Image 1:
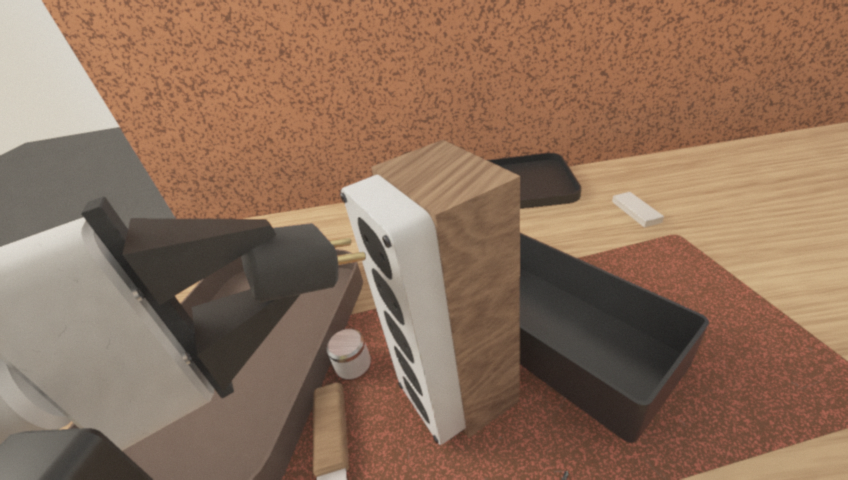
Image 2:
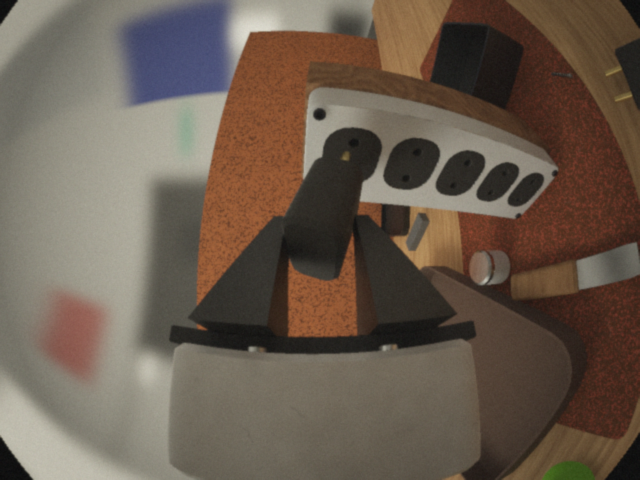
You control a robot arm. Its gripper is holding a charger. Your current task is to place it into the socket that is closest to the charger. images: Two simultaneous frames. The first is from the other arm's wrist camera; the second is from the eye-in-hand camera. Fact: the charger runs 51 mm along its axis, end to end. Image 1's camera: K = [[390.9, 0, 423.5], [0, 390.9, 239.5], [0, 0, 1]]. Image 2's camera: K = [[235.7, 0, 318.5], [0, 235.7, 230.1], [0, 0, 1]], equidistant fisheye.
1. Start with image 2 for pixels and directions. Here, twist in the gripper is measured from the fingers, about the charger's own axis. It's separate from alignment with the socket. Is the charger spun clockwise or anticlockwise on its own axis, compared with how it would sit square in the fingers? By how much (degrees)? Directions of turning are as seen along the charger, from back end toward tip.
0°
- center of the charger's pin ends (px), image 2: x=345, y=170
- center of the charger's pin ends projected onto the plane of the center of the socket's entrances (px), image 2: x=344, y=160
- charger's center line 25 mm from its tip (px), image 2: x=331, y=205
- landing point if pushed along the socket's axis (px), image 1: x=371, y=241
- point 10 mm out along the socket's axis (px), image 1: x=356, y=256
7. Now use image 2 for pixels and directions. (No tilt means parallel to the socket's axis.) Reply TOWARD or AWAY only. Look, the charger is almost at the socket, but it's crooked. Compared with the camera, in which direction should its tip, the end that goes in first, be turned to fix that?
TOWARD
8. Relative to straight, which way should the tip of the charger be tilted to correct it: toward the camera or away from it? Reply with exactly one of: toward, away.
toward
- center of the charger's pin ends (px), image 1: x=357, y=248
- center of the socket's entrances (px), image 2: x=351, y=158
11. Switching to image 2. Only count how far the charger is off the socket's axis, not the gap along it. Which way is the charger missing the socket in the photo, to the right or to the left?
It's missing it to the left.
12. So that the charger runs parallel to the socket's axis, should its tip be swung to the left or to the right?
left
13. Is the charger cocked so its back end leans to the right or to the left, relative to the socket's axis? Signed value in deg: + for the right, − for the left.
-17
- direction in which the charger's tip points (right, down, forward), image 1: [0.86, -0.14, 0.50]
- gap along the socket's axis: 7.9 mm
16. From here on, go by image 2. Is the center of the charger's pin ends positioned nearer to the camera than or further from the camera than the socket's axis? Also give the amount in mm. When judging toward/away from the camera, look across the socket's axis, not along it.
further, 0.8 mm
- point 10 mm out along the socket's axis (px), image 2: x=352, y=170
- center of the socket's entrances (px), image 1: x=374, y=248
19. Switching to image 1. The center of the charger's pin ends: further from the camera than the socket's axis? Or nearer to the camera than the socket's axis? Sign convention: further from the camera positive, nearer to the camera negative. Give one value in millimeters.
-0.5
